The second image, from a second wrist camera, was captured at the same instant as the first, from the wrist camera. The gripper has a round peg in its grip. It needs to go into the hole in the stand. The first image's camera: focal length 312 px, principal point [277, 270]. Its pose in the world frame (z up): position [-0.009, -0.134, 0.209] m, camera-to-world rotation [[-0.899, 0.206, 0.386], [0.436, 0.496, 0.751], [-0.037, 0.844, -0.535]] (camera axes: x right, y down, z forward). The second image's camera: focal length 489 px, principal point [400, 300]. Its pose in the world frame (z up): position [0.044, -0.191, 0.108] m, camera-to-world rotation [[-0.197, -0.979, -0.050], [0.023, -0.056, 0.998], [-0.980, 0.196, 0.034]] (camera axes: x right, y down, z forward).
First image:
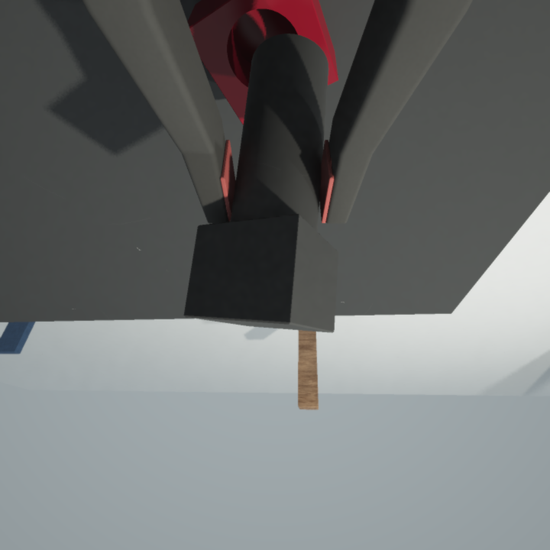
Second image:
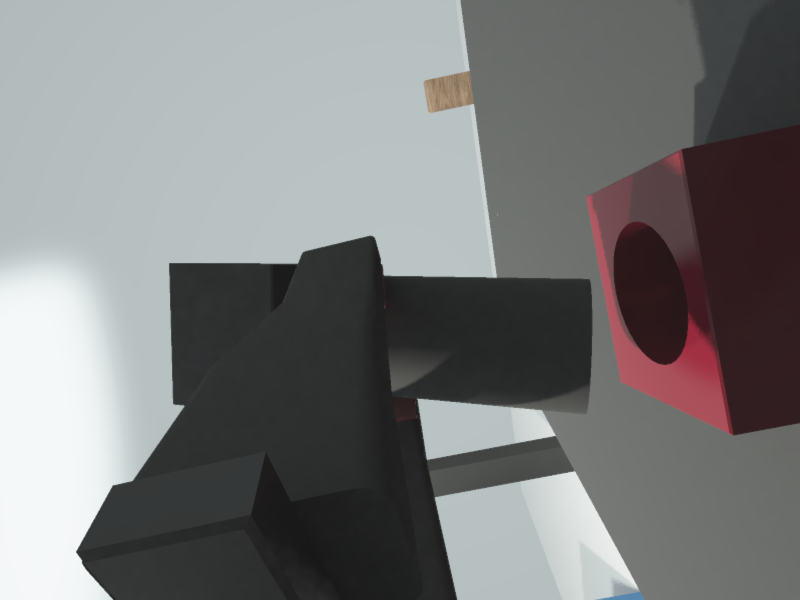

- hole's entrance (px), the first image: [264, 54]
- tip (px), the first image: [289, 70]
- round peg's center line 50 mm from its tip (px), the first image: [278, 181]
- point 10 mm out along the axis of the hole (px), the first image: [262, 66]
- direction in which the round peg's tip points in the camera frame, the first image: [0.09, -0.97, 0.21]
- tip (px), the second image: [586, 346]
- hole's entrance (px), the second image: [645, 293]
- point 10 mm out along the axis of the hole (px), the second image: [600, 302]
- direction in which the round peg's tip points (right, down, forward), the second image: [0.95, 0.03, -0.30]
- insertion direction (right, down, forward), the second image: [0.98, -0.20, -0.03]
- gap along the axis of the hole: 13.2 mm
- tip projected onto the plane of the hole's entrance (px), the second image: [643, 335]
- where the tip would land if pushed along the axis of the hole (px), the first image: [290, 55]

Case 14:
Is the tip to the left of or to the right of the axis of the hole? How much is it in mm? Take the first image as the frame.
right, 11.2 mm

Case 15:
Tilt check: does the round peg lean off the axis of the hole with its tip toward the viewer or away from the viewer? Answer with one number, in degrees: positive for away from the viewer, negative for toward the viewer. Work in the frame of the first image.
-20.2

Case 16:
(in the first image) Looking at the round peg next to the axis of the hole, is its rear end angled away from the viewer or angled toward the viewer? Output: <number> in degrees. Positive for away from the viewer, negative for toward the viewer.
20.2

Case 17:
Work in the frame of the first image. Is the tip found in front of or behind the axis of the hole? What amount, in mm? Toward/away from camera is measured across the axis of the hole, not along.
in front, 1.0 mm

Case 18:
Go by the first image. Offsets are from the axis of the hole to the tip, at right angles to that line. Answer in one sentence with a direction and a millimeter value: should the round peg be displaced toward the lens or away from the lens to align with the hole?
It should be displaced 1.0 mm away from the lens.

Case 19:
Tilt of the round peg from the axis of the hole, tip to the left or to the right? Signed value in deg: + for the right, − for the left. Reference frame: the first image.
1.7

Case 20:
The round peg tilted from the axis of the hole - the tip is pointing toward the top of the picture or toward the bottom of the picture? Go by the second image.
down

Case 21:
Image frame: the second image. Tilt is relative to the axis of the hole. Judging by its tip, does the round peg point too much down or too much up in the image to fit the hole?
down

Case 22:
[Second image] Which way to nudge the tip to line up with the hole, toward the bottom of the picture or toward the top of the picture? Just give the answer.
up

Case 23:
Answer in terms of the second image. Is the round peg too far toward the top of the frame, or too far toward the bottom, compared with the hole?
Too far toward the bottom

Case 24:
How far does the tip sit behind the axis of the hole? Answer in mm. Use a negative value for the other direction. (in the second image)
6.5

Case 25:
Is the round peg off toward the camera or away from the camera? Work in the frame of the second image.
away from the camera

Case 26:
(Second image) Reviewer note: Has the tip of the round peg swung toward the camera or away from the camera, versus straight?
The tip has swung 14.4° toward the camera.

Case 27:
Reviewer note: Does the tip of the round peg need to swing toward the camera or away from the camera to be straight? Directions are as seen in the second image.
The tip needs to swing 14.4° away from the camera.
